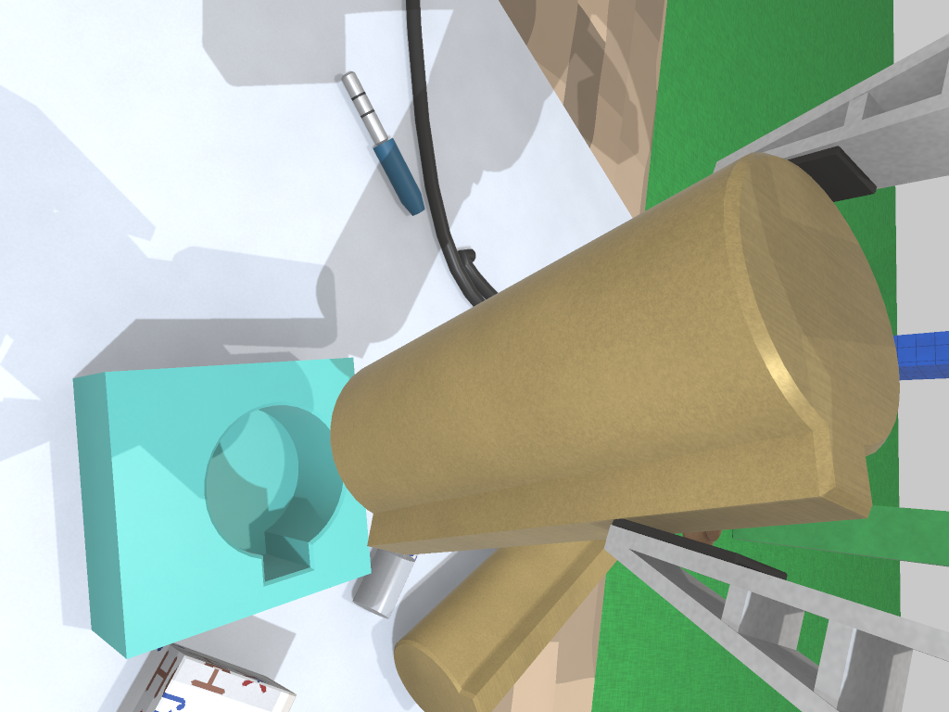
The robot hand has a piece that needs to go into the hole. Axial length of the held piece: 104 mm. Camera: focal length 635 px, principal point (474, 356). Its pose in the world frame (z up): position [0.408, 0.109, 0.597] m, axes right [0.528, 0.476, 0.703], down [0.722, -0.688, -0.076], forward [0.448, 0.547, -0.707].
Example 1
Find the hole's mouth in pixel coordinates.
(282, 479)

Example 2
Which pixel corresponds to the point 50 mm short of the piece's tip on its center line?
(540, 392)

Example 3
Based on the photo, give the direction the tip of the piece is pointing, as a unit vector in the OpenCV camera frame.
[-0.60, 0.28, 0.75]

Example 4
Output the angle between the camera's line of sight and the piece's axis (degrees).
33.0°

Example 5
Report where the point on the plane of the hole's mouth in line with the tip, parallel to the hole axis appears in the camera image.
(289, 436)

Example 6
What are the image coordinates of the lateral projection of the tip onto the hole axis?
(396, 493)

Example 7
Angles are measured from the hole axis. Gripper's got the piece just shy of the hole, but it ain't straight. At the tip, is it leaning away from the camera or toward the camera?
Away

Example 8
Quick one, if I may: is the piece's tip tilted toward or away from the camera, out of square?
Away

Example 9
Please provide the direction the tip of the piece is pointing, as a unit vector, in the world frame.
[0.22, -0.07, -0.97]

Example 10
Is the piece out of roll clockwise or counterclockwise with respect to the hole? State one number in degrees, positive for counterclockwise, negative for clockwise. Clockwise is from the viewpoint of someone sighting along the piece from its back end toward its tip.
-25.0

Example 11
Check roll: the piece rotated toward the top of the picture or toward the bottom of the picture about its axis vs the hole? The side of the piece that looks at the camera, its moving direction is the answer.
Up

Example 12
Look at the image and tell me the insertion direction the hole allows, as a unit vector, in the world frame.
[0.00, 0.00, -1.00]

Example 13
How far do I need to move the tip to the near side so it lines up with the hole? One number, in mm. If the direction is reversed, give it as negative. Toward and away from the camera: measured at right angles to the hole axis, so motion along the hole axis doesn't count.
0.8

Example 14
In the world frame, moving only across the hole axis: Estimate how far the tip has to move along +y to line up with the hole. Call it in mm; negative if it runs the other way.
-11.3

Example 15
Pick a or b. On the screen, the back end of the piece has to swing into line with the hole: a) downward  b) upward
a

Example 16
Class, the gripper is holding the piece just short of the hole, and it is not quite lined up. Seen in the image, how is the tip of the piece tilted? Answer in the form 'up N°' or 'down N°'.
down 10.5°

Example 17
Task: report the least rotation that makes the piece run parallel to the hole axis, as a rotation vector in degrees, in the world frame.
[4, 12, 0]

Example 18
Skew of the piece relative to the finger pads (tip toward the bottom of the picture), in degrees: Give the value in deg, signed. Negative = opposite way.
17.5
